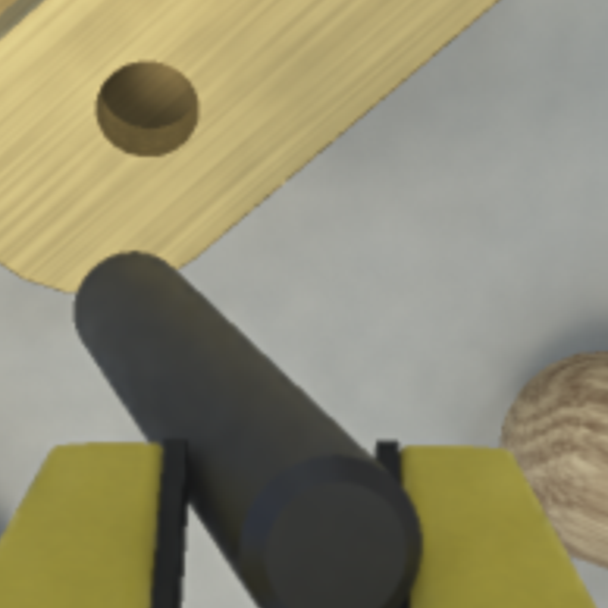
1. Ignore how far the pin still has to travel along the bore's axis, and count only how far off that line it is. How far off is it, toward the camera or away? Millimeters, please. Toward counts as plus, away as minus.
+0.6 mm

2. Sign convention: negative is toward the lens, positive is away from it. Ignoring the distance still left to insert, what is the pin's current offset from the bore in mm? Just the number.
-0.6

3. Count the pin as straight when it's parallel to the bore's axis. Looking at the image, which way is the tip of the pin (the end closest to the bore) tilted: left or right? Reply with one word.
left

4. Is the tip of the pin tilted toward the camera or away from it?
away

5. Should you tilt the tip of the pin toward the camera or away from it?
toward
